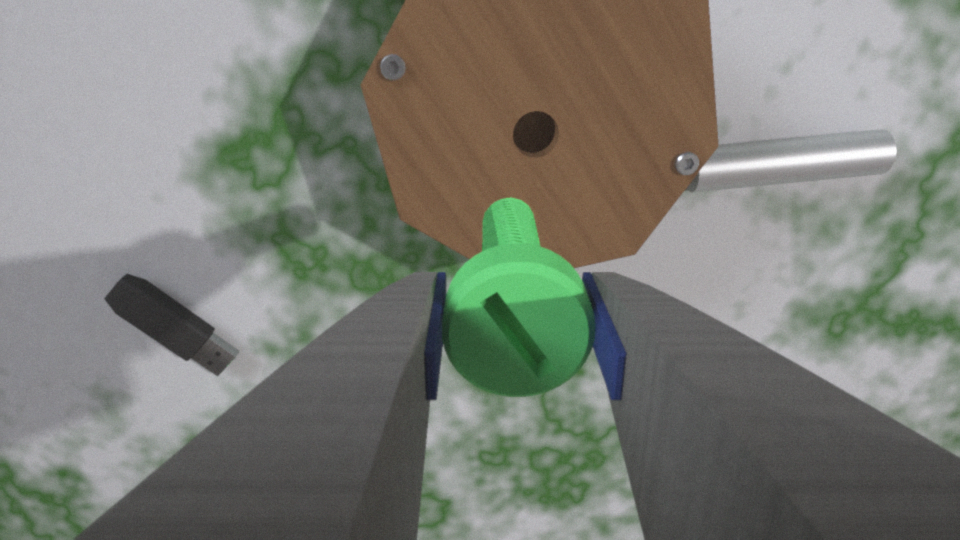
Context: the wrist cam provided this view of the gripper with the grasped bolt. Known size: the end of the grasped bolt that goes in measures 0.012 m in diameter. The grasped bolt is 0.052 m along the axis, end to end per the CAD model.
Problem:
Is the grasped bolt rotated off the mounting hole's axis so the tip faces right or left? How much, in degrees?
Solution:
3° right
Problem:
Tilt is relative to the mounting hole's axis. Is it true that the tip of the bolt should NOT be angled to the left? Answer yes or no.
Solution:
no
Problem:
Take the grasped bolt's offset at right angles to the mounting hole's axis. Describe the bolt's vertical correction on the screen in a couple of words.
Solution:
Move it up
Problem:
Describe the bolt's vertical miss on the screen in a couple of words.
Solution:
Too far down
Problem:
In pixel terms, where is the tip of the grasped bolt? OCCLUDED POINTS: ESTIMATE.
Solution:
(508, 222)
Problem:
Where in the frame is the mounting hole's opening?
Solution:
(535, 134)
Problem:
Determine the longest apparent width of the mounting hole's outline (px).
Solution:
47
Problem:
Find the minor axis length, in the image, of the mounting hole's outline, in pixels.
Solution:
45
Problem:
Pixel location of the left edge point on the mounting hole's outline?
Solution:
(512, 134)
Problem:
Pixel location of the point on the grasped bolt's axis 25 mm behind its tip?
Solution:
(512, 264)
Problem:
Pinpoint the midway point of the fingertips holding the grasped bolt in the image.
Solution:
(513, 291)
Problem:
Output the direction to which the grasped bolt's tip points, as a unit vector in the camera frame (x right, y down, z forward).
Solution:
[0.02, -0.39, 0.92]
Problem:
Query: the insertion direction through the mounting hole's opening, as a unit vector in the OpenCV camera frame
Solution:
[-0.04, -0.39, 0.92]
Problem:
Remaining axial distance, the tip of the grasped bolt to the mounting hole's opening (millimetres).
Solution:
Can't tell exactly when looking along the axis: about 27 to 45 mm. A side view would settle it.
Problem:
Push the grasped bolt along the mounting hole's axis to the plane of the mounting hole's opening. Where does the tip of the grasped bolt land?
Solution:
(497, 180)
